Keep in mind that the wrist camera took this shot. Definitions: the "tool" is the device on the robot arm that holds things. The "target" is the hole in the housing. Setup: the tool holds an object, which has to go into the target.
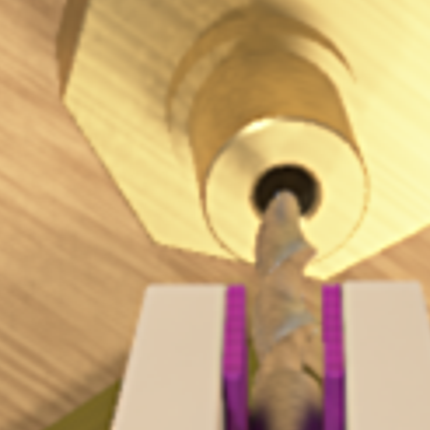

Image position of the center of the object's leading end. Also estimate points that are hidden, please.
(286, 219)
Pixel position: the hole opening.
(286, 196)
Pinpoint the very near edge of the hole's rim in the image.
(278, 168)
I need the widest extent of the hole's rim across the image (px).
64
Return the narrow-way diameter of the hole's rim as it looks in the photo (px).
57
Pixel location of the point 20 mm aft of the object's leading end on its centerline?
(286, 307)
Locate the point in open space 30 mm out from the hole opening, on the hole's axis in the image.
(325, 339)
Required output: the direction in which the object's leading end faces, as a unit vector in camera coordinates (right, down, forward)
[0.01, -0.47, 0.88]
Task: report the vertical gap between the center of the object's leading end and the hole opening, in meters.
0.005
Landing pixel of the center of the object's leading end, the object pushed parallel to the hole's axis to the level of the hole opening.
(279, 195)
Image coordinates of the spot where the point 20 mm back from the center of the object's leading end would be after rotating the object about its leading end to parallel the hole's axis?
(311, 315)
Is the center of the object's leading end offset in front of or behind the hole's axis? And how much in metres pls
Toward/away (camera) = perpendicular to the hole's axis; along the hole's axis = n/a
0.000 m
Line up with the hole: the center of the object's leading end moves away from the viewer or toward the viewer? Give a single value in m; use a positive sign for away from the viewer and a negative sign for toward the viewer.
0.000
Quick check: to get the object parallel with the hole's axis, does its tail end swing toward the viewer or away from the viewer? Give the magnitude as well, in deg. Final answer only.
4° away
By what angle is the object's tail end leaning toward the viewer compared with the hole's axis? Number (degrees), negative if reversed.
4
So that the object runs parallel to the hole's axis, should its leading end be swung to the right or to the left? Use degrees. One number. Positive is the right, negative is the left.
-6
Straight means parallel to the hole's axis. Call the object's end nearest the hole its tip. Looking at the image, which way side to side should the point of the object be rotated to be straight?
Left
